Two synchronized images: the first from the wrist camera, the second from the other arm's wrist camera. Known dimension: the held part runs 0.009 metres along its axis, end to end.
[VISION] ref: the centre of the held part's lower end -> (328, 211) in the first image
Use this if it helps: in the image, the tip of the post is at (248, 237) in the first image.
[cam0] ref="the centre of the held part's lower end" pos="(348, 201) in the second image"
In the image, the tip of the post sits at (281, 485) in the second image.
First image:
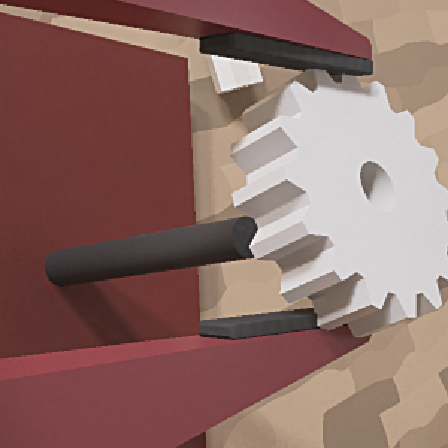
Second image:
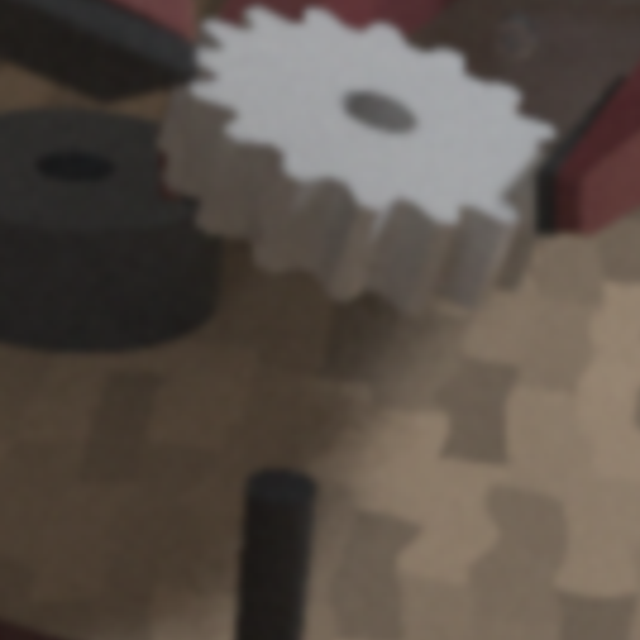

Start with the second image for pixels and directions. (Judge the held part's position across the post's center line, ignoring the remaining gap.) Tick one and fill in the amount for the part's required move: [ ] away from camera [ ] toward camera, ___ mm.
Toward camera, 8.3 mm
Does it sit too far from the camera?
Yes.
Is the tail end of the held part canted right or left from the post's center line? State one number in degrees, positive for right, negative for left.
12
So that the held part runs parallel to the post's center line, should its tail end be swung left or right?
left
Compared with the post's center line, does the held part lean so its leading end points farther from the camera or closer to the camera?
farther
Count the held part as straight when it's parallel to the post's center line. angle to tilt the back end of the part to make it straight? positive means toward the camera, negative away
-5°
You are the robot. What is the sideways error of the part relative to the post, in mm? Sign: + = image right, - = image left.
+3.7 mm
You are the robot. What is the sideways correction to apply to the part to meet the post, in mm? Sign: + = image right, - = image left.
-3.7 mm
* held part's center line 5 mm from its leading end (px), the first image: (356, 197)
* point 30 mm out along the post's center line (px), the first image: (406, 211)
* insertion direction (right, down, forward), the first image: [-0.80, 0.13, 0.58]
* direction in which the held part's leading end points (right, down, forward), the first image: [-0.76, 0.35, 0.54]
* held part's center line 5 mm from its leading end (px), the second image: (365, 150)
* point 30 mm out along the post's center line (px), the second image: (308, 166)
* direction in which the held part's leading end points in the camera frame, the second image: [-0.27, 0.68, 0.68]
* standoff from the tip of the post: 23.8 mm
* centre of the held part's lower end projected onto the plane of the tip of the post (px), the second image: (324, 446)
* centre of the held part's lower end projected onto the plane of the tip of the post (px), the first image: (204, 232)
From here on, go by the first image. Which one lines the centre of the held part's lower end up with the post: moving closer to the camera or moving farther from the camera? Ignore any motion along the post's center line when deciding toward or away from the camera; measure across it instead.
farther
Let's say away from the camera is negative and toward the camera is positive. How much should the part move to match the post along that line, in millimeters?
-8.9 mm
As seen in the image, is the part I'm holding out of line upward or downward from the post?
upward
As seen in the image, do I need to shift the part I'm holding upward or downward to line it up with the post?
downward
